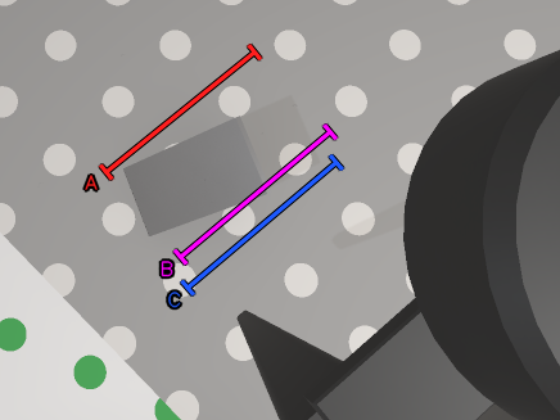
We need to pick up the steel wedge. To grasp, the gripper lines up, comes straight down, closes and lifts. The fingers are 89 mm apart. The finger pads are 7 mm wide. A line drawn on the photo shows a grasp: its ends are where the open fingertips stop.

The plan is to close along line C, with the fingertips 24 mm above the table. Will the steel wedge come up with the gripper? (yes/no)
no
